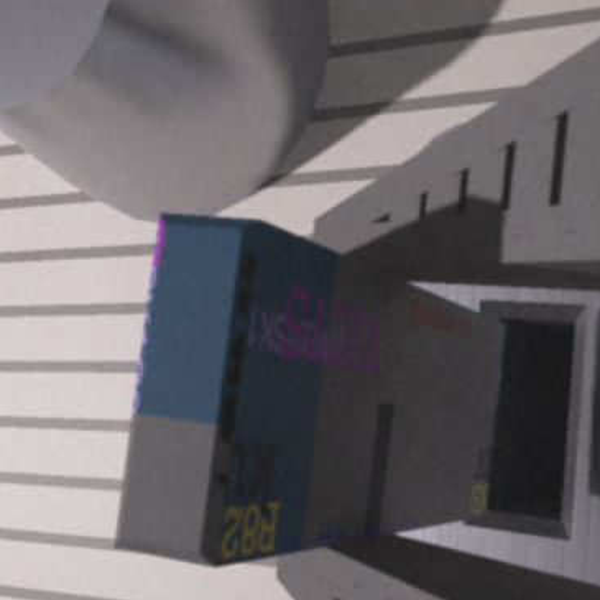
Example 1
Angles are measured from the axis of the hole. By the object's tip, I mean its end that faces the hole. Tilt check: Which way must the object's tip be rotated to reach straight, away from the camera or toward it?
The tip must be rotated 7° toward the camera.
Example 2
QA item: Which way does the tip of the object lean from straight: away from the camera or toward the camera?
The tip leans 7° away from the camera.
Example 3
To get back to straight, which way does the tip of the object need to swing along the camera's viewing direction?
Toward the camera
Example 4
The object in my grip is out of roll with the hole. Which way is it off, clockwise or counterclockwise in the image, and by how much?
Clockwise, by 2°.
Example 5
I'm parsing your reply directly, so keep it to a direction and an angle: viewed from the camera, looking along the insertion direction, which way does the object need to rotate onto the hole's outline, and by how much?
counterclockwise 2°
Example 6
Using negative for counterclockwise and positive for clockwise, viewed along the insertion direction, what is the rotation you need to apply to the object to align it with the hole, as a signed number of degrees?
-2°
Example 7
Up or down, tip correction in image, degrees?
Up 2°
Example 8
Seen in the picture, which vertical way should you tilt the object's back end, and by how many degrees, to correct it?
Down, 2°
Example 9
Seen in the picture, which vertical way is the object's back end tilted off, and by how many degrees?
Up, 2°
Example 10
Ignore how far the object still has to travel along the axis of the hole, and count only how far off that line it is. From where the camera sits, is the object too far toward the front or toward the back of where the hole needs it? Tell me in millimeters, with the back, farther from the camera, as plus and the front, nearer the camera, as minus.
+2.8 mm
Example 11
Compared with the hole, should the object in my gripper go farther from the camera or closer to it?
It should go closer to the camera.
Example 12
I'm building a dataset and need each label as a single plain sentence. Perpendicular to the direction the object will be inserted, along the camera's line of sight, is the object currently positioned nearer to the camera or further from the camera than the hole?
It is positioned further from the camera.
